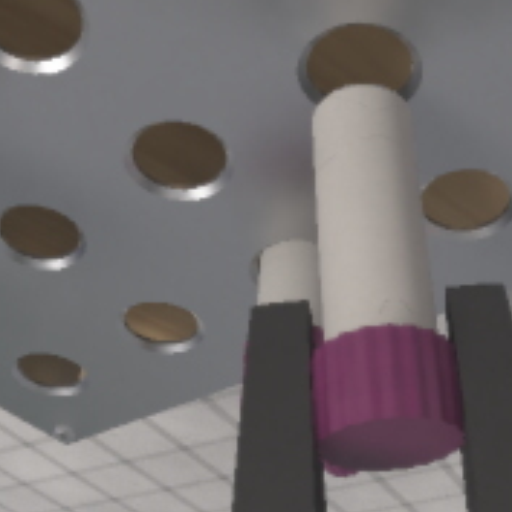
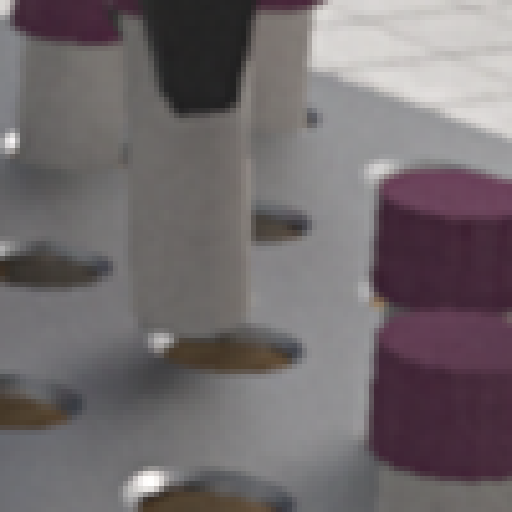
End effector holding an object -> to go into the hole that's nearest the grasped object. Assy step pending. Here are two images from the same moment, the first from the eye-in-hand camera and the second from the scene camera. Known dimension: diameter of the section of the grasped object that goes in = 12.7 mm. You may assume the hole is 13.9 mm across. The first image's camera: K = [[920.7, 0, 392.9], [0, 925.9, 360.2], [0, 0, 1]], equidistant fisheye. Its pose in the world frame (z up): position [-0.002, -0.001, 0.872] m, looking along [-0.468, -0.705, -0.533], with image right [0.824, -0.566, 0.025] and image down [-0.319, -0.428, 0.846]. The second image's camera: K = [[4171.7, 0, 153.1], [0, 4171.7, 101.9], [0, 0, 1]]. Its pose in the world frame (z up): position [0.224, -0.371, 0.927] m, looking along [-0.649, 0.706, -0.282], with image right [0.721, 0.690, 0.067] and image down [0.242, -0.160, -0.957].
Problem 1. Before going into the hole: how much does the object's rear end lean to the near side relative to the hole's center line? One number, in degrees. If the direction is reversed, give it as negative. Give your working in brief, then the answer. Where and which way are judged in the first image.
If it were straight, the object would be seen about 42° from end-on
It's seen about 49° from end-on
Its rear end leans 49 - 42 = 7° to the far side, so its tip points to the near side
So: -7
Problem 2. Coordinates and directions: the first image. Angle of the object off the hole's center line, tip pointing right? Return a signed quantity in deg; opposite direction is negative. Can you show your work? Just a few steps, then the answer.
Tip at (361, 113)
30 mm back along its center line: (379, 316)
If it were straight, that would be at (362, 301)
The difference has a component of 17.3 px right
At about 9.05 px/mm, that's 17.3 / 9.05 = 1.9 mm
Its rear end leans asin(1.9 / 30) = 4° that way, so its tip points left
So: -4
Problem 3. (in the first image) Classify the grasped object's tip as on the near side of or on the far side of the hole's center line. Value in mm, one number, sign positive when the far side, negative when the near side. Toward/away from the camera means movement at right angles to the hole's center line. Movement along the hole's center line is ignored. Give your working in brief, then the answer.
The first image: tip at (361, 113), hole at (360, 72)
The second image: tip at (191, 315), hole at (227, 346)
Let g be the gap along the axis, d the offset away from the first image's camera, and s the offset to the right in the first image
s ≈ 0.1 mm
In the first image it looks 5.4 mm out along the axis: 0.64 g + 0.77 d = 5.4
In the second image it looks 2.9 mm out along the axis: 0.94 g - 0.07 d - 0.33 s = 2.9
Solving: g = 3.4 mm, d = 4.2 mm
So: 4.2
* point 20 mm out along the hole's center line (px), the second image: (241, 163)
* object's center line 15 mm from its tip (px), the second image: (188, 182)
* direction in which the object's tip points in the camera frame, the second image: [0.03, 0.93, 0.36]
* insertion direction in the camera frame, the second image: [-0.07, 0.96, 0.28]
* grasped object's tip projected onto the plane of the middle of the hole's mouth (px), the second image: (189, 347)
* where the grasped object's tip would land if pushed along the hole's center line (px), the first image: (361, 96)
